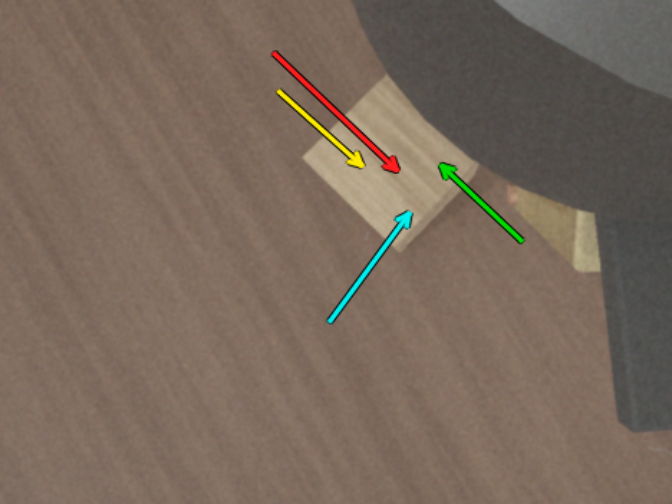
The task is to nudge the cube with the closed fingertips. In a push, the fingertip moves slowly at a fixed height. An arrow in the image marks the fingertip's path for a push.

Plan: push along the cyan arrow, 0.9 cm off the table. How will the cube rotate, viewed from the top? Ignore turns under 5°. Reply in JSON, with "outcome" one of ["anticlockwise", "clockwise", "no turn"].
{"outcome": "anticlockwise"}

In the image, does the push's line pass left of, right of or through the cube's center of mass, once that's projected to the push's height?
Right of it

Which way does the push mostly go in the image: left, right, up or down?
up

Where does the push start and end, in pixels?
From (330, 321) to (409, 213)
